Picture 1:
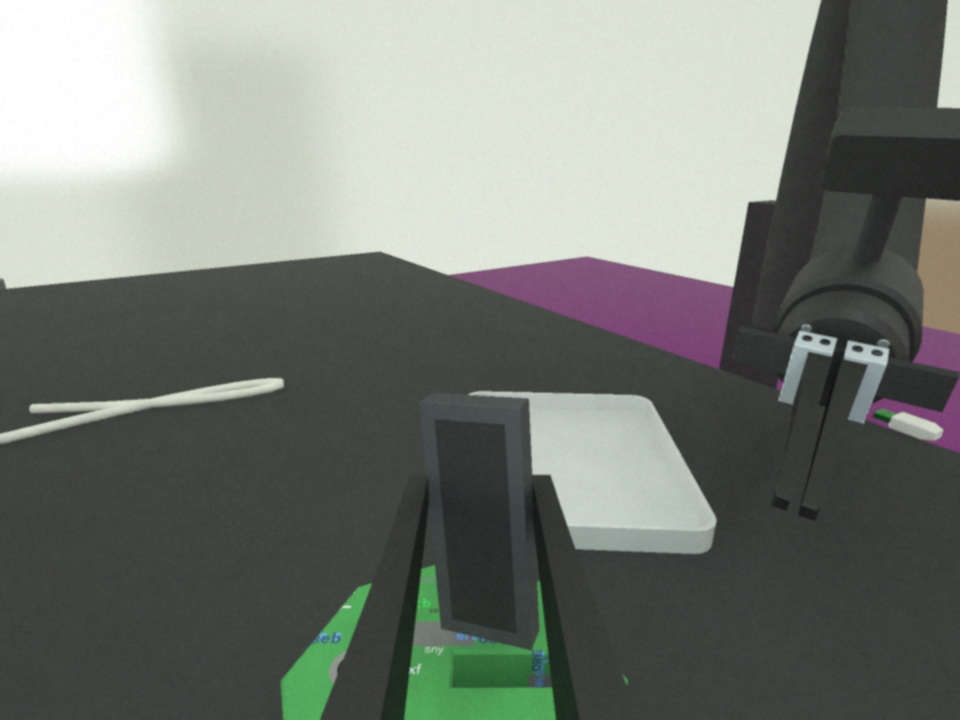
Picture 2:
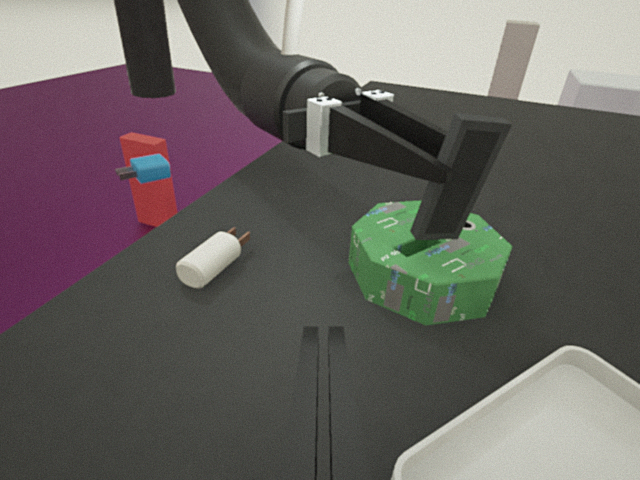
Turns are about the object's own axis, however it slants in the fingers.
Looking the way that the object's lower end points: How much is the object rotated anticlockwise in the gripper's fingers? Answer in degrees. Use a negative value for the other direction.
-21.5
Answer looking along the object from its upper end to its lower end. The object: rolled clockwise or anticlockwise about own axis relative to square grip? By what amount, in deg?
21.5 deg clockwise
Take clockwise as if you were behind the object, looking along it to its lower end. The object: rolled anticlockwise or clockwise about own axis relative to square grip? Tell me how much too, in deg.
21.5 deg clockwise
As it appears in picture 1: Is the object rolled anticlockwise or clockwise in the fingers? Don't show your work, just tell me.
Clockwise
